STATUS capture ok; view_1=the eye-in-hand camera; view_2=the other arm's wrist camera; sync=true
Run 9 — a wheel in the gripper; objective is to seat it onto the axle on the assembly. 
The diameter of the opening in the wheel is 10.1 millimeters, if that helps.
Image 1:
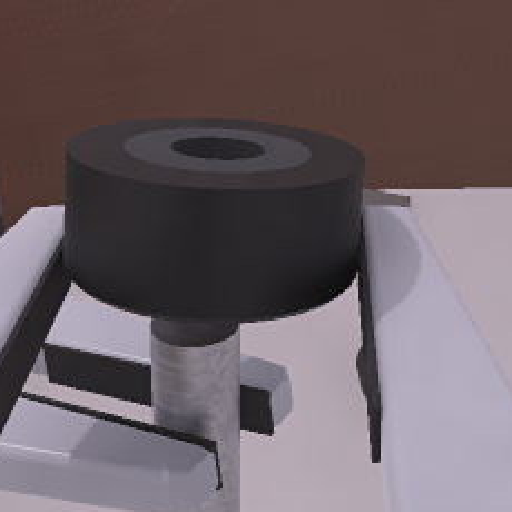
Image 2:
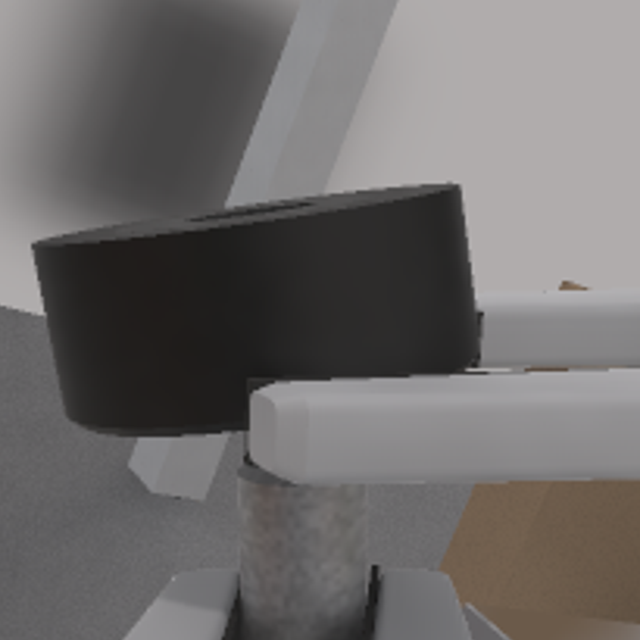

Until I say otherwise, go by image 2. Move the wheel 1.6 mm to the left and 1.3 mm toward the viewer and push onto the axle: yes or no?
No. That move goes the wrong way. Swing the wheel's back end 7 degrees to the right, pivoting on its leading end. Move the wheel 1.6 mm to the right and 1.3 mm toward the viewer. Then guide it straight on.
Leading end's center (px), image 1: [212, 266]
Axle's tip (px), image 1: [195, 322]
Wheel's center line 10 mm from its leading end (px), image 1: [217, 176]
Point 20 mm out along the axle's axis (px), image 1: [192, 150]
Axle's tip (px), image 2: [301, 470]
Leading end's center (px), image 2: [278, 385]
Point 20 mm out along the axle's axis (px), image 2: [295, 203]
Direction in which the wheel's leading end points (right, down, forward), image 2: [0.13, 0.97, 0.21]
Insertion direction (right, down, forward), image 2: [0.00, 0.98, 0.20]
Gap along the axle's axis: 6.3 mm
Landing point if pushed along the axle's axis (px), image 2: [280, 466]
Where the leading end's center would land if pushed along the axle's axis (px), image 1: [212, 318]
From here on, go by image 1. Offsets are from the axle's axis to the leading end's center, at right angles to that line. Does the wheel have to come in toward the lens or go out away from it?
in
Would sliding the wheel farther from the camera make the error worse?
Yes
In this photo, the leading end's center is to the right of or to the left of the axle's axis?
Right
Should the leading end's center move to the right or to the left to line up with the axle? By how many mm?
Left, 1.9 mm
